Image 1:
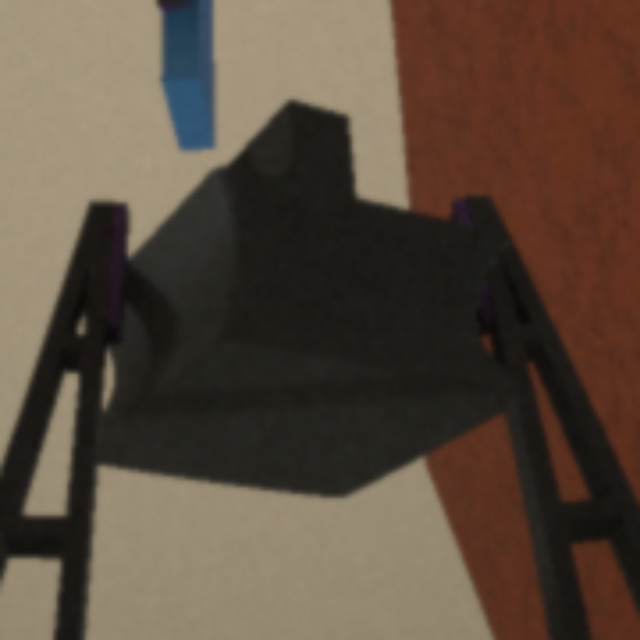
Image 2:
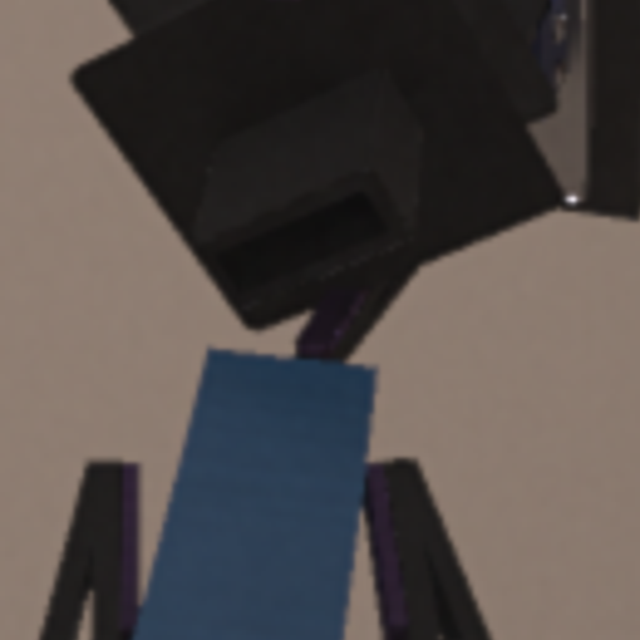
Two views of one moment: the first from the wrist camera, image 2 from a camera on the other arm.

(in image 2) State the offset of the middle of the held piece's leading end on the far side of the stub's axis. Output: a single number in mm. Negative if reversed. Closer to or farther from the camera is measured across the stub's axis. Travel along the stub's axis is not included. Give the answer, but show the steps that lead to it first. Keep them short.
Image 2: leading end at (300, 243), stub at (291, 377)
Image 1: leading end at (280, 147), stub at (189, 116)
Let g be the gap along the axis, d the offset away from image 2's camera, and s the offset to the right in image 2
s ≈ -1.5 mm
In image 2 it looks 13.2 mm out along the axis: 0.64 g - 0.77 d - 0.01 s = 13.2
In image 1 it looks 4.2 mm out along the axis: 0.82 g + 0.13 d - 0.56 s = 4.2
Solving: g = 6.0 mm, d = -12.1 mm
Answer: -12.1

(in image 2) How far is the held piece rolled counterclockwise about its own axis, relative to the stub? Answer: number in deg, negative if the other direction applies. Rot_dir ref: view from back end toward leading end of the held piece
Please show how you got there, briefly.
Across its leading end, its midline runs from (210, 281) to (394, 203)
Matched to the stub, that would run from (194, 232) to (407, 254)
So it's rolled about 34° clockwise
Answer: -34

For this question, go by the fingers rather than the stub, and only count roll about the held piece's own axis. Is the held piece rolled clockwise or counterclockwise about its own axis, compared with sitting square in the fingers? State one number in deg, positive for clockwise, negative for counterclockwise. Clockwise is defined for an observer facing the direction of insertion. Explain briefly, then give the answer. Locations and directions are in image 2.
Across its leading end, its midline runs from (210, 281) to (394, 203)
Square in the fingers, that would run from (194, 243) to (407, 243)
So it's rolled about 26° clockwise
Answer: 26

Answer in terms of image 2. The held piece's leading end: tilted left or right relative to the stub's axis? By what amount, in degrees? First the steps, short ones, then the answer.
Leading end at (300, 243)
30 mm back along its center line: (327, 93)
If it were straight, that would be at (327, 93)
The difference has a component of 0.0 px left
At about 8.74 px/mm, that's 0.0 / 8.74 = 0.0 mm
Its back end leans asin(0.0 / 30) = 0° that way
Answer: 0°
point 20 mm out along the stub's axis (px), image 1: (188, 243)
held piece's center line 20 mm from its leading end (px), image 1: (286, 280)
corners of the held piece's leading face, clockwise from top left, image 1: (288, 96), (351, 114), (272, 192), (213, 178)
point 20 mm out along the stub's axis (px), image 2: (311, 262)
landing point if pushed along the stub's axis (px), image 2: (293, 278)
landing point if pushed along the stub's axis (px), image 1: (278, 111)
